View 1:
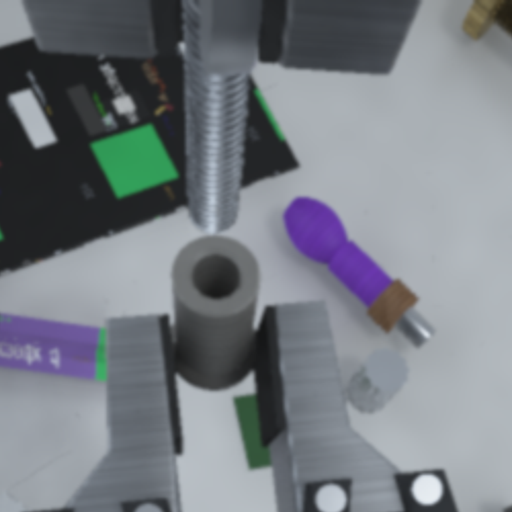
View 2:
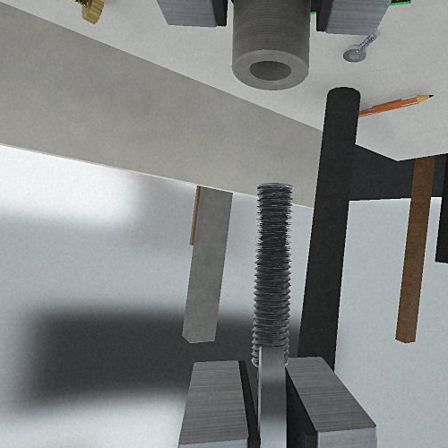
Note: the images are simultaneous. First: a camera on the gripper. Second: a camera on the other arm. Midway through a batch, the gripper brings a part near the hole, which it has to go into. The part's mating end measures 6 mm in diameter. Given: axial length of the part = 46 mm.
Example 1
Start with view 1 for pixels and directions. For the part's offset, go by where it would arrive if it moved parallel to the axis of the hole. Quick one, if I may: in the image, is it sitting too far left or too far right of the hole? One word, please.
left

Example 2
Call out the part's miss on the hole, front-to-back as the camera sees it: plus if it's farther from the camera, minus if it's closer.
-4 mm

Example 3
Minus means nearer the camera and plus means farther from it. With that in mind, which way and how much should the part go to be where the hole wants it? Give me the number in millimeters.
+4 mm

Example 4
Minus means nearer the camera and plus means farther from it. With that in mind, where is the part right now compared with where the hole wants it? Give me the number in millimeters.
-4 mm
